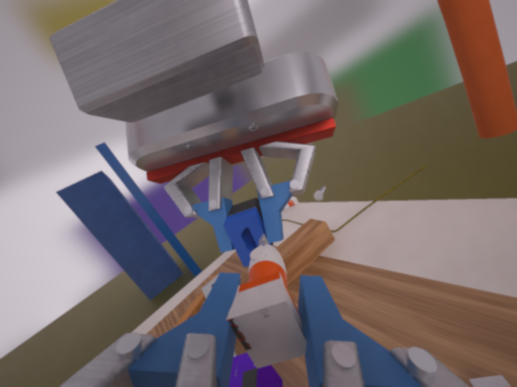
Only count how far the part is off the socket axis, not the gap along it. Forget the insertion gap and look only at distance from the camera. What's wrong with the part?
Too close to the camera.

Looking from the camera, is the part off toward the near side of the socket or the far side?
Near side

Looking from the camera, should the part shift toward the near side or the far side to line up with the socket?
Far side

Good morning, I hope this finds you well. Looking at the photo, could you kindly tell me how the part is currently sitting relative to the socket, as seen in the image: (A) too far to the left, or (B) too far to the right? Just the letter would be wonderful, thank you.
B

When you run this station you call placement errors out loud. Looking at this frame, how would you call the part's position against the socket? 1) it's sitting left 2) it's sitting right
2

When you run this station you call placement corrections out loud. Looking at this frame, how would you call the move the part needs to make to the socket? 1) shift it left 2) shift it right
1

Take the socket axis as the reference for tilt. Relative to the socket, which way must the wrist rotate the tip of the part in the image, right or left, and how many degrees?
Right, 2 degrees

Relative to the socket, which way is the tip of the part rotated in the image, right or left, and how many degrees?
Left, 2 degrees

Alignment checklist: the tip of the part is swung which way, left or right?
left
